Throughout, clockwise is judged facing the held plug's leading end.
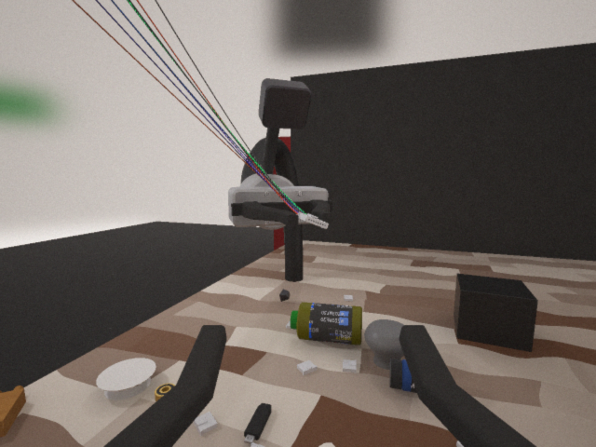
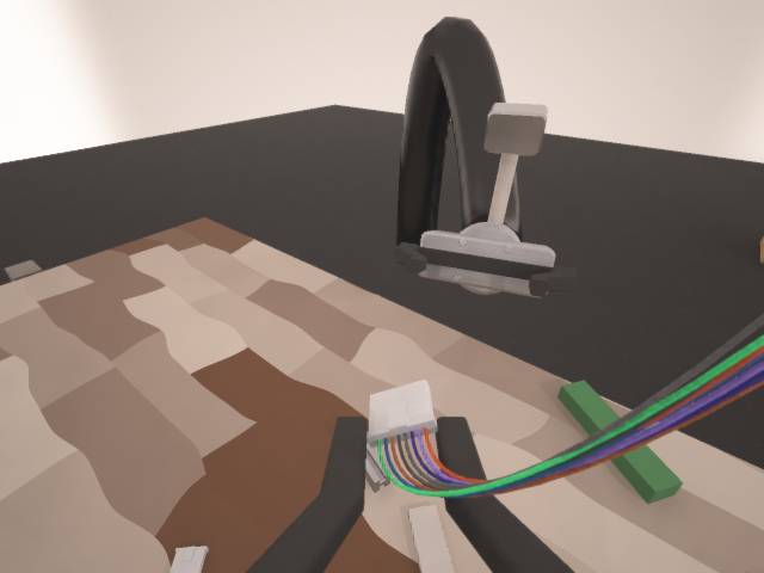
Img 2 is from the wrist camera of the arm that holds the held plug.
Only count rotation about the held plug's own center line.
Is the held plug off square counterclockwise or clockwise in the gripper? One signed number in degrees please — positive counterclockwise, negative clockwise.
-22
